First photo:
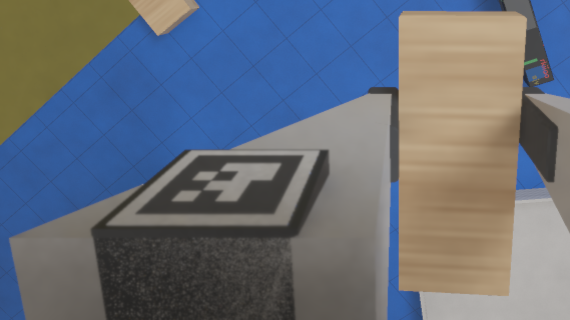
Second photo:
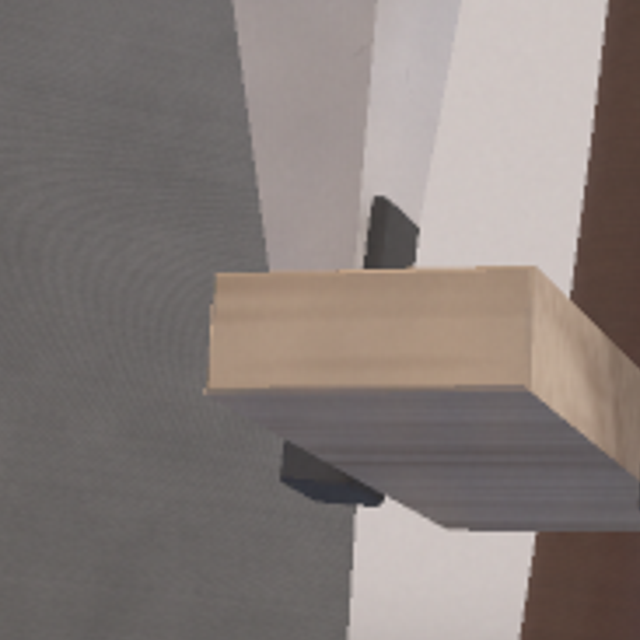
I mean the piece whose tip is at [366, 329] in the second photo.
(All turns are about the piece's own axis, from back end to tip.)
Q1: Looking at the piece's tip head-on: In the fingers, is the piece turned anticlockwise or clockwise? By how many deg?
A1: Anticlockwise, 4°
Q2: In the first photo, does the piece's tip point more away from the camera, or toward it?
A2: Away
